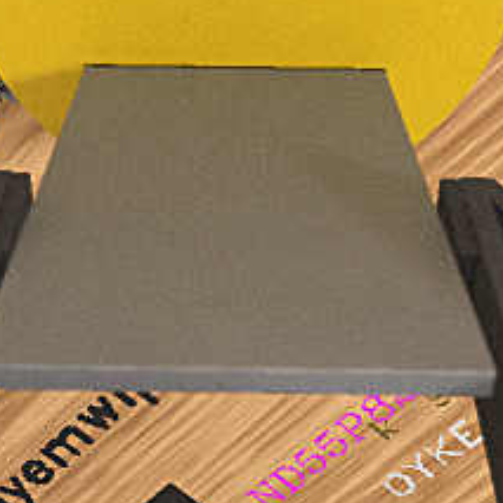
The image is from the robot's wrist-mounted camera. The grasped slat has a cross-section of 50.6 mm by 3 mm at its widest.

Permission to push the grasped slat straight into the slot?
Yes. It's lined up and straight, so push it straight in.

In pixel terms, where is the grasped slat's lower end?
(234, 76)

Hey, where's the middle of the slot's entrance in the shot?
(234, 75)

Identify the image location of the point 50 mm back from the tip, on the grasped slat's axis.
(234, 208)

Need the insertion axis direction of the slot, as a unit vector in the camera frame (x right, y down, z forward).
[0.01, -0.46, 0.89]

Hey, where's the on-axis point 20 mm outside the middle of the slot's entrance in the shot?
(233, 120)

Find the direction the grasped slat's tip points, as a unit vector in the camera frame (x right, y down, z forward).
[0.01, -0.45, 0.89]

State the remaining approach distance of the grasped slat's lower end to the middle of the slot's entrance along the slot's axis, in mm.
0.3 mm

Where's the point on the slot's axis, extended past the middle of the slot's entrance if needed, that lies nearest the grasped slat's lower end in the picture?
(234, 76)
